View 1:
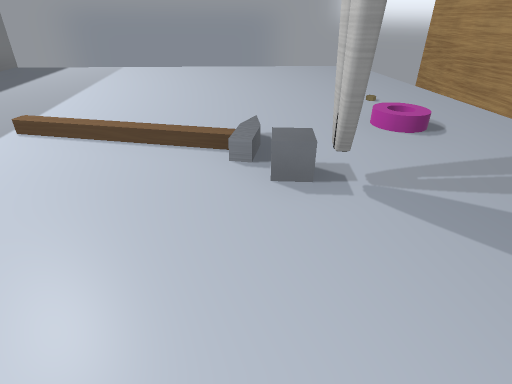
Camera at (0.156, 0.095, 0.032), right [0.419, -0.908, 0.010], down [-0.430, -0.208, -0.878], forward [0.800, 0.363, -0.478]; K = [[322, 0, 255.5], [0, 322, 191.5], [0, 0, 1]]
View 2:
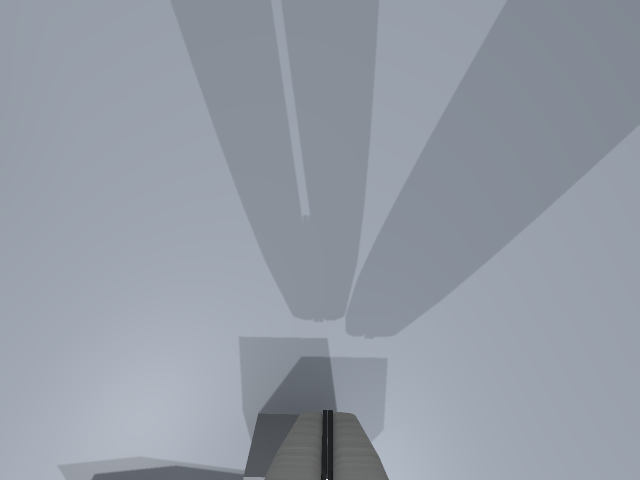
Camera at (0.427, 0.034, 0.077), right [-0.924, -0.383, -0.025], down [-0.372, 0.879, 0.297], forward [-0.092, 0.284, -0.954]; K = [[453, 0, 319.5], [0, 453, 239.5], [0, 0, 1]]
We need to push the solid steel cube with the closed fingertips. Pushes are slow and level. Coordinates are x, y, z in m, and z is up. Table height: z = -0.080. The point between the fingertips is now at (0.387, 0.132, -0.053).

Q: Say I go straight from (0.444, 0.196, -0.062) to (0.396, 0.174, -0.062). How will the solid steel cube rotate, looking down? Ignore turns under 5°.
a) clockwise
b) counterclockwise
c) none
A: c
